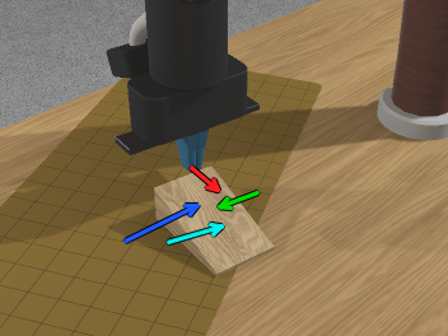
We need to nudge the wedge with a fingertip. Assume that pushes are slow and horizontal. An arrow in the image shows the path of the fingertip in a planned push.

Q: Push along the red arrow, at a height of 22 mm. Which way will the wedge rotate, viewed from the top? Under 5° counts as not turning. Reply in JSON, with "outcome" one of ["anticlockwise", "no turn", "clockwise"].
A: {"outcome": "clockwise"}
